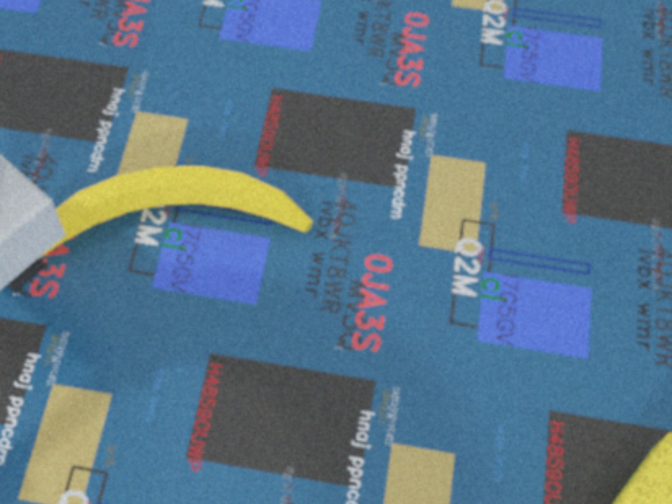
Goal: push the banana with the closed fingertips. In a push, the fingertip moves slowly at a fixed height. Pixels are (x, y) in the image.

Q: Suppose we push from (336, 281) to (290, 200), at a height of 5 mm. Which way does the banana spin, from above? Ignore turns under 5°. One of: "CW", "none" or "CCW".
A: CCW
